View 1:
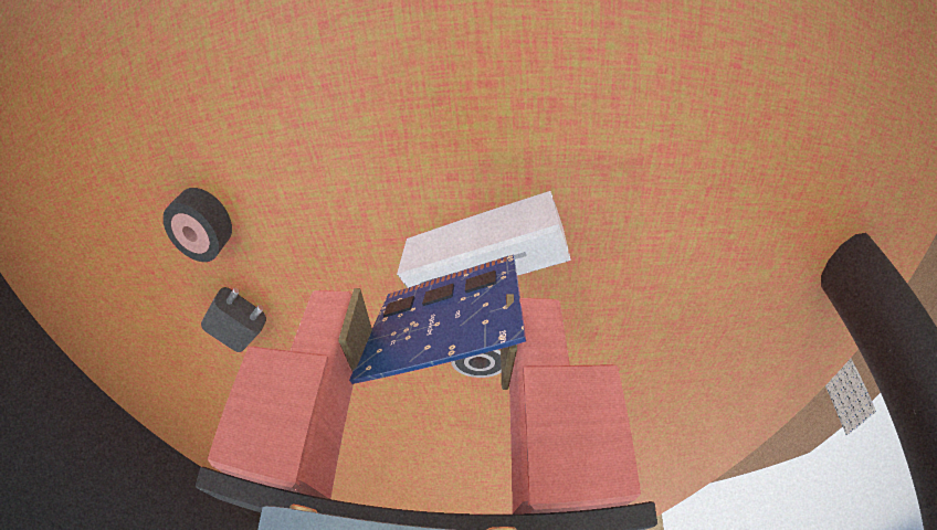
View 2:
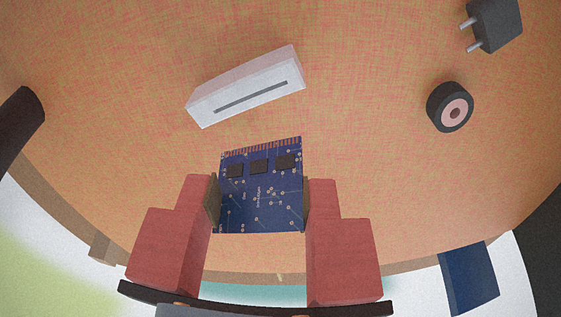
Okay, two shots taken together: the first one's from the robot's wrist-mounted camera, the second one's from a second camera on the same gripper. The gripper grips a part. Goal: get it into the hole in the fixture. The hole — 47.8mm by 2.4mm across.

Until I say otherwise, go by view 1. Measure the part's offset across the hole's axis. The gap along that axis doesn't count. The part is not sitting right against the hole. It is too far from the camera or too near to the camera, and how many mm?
Too near to the camera, by 15.7 mm.
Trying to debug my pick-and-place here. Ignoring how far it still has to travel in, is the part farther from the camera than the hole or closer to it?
Closer
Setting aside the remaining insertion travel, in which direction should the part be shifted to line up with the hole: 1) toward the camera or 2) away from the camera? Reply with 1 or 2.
2
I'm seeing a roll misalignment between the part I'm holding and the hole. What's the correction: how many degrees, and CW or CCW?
2° CCW
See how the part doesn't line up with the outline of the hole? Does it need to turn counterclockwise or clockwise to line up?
counterclockwise
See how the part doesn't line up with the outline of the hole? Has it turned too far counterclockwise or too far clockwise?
clockwise
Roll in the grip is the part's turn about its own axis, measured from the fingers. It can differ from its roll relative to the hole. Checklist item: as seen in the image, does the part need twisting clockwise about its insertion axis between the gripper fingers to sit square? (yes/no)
Yes
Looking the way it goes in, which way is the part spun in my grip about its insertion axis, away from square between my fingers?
Counterclockwise
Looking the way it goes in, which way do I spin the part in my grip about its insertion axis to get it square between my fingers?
Clockwise
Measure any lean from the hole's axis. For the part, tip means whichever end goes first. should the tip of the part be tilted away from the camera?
no
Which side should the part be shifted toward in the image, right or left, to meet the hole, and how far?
Right, 8.2 mm
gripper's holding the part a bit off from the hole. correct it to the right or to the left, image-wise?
to the right
